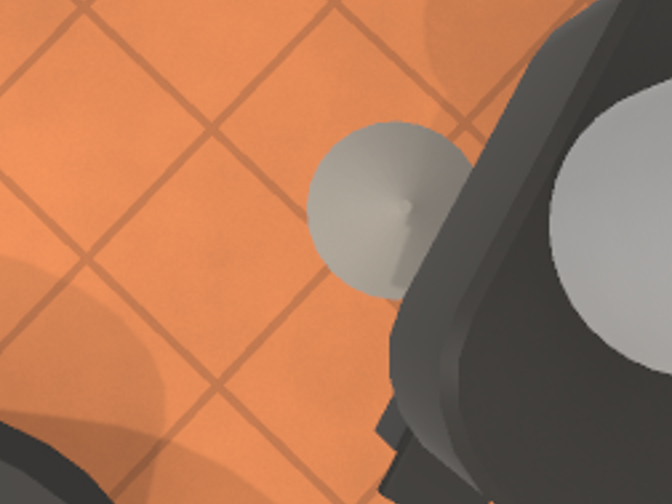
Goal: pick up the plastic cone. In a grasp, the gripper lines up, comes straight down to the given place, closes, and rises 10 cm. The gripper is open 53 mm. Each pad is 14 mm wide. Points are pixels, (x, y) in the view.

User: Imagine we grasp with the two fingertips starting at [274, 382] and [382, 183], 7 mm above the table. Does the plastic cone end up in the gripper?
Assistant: No.
